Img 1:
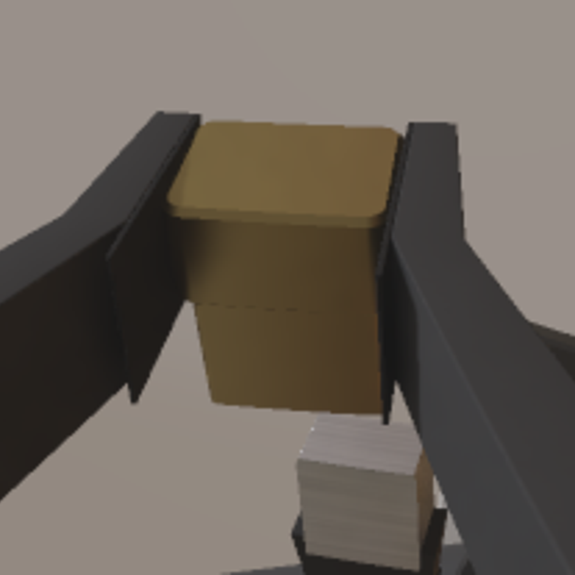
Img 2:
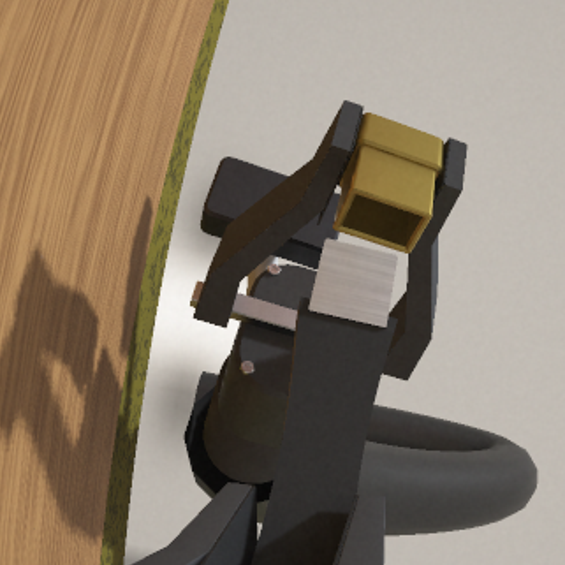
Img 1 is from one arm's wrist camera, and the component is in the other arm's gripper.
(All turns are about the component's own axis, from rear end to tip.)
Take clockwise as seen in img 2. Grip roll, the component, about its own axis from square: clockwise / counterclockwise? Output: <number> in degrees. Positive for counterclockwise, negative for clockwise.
-14
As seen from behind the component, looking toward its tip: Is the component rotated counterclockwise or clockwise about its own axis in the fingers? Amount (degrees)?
clockwise, 14°
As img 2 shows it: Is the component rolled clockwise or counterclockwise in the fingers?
clockwise
